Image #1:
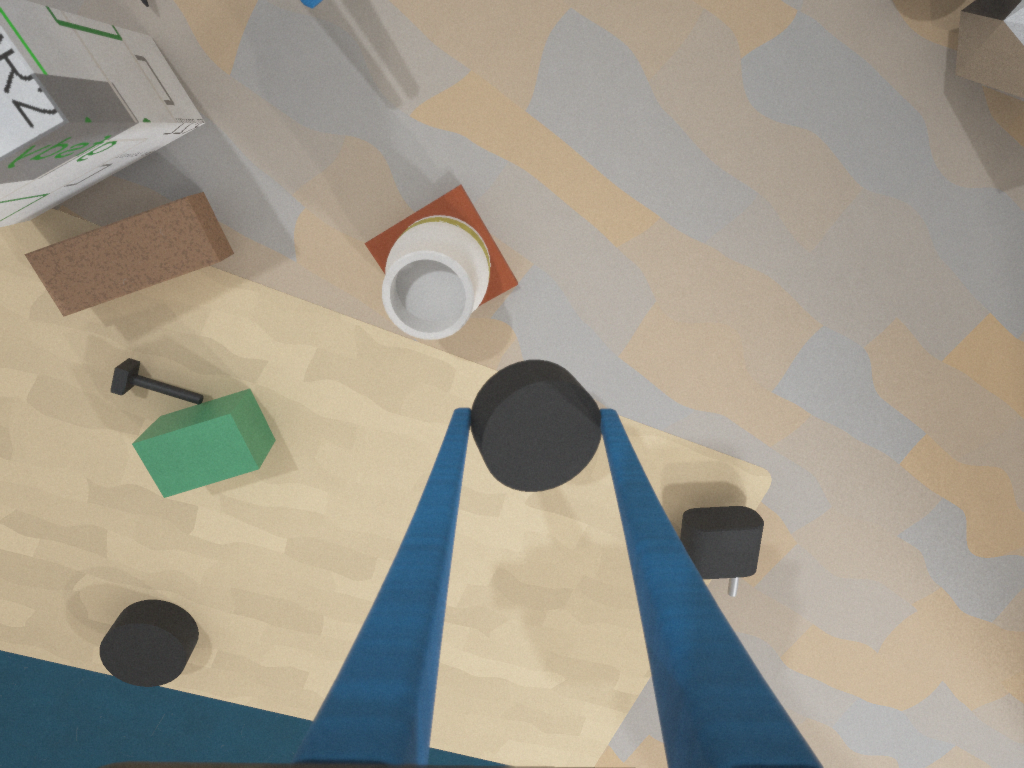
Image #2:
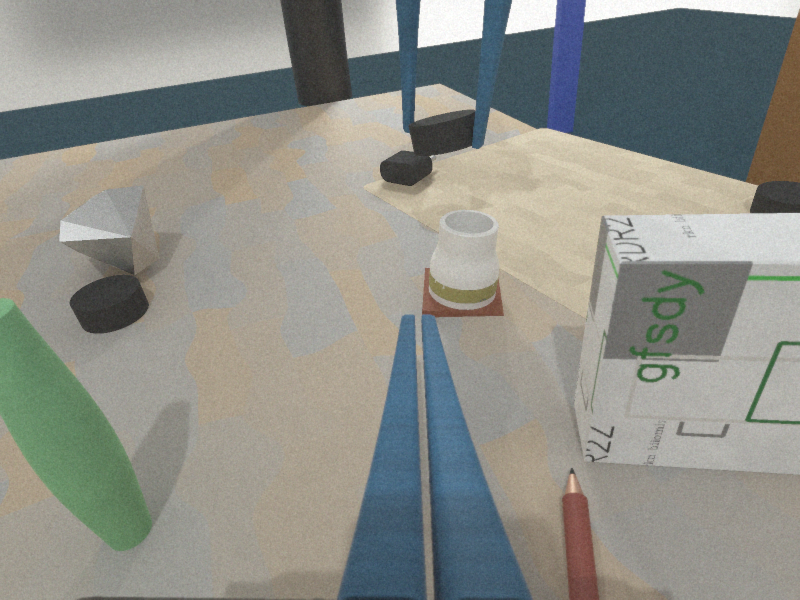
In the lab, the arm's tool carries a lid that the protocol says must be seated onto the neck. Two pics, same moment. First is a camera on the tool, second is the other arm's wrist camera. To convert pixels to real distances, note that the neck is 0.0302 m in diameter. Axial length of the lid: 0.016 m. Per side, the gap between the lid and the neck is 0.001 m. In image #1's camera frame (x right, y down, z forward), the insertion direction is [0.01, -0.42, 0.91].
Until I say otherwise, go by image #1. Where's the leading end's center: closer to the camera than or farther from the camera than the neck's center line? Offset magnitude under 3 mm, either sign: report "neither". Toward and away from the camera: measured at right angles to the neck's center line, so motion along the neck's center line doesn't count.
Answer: Farther

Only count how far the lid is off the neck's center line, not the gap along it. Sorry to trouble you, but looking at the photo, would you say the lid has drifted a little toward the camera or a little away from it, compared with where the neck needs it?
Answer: away

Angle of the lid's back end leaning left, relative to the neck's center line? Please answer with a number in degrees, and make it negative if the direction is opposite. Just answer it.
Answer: -17

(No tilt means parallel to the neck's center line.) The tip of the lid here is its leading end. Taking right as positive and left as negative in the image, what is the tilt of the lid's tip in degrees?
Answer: -17°

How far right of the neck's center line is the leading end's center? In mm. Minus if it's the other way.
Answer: +37.1

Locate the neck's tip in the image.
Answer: (427, 297)

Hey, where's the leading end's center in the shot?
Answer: (527, 413)

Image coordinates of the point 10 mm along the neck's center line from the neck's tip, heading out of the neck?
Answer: (423, 306)

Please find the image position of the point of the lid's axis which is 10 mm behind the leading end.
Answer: (537, 429)

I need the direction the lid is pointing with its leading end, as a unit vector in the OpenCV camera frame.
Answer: [-0.28, -0.41, 0.87]

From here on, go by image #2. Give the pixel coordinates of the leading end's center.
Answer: (446, 147)

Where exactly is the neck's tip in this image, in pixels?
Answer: (469, 222)

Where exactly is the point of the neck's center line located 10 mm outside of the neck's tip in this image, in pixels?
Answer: (471, 204)

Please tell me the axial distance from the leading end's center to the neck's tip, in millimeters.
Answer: 24.1

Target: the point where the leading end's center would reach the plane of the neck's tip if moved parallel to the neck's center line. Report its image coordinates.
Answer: (443, 187)

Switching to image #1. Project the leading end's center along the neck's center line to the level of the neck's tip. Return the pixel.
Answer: (526, 381)

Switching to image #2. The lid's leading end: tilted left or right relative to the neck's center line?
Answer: Right
